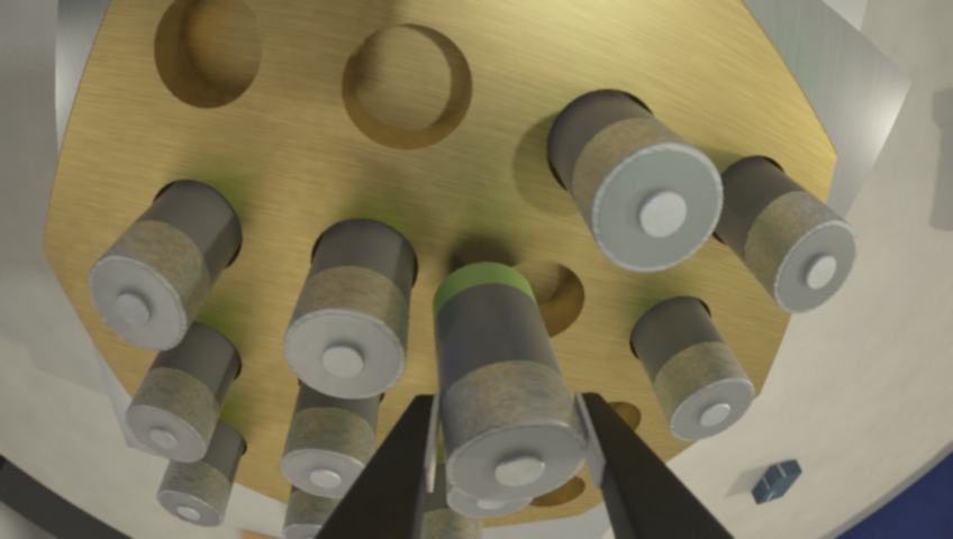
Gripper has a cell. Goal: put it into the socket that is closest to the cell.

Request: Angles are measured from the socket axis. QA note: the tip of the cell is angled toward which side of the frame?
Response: Left

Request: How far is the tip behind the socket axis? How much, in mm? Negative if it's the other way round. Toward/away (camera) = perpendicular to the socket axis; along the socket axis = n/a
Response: -8.9

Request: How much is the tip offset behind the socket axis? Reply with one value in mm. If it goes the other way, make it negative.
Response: -8.9
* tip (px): [482, 305]
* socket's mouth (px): [534, 303]
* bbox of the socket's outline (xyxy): [483, 260, 584, 341]
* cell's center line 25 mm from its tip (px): [497, 372]
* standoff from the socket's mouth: 7.4 mm
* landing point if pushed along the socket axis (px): [480, 288]
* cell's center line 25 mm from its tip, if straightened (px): [491, 375]
